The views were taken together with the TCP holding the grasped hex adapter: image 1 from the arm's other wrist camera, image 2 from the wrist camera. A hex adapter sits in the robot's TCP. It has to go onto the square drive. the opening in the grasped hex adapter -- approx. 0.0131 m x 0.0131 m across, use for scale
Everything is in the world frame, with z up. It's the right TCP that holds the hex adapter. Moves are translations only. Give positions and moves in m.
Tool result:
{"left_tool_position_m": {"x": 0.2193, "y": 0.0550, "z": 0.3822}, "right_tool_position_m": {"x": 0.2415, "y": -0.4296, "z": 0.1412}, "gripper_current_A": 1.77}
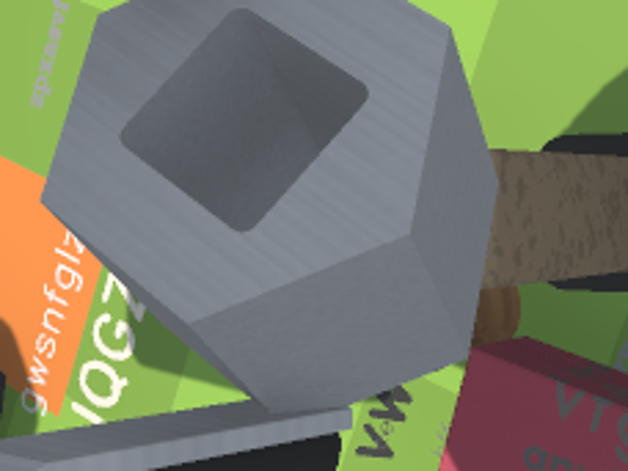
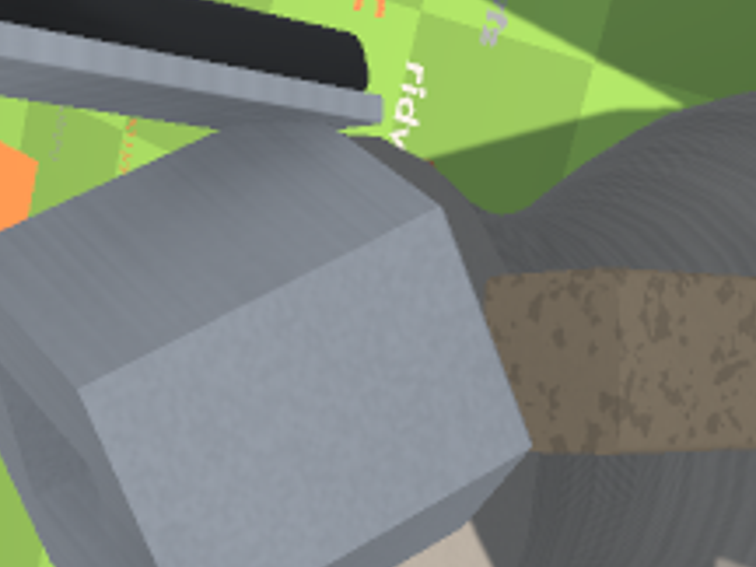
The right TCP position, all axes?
{"x": 0.2415, "y": -0.4296, "z": 0.1412}
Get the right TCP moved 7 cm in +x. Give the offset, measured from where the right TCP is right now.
{"x": 0.0700, "y": 0.0000, "z": 0.0000}
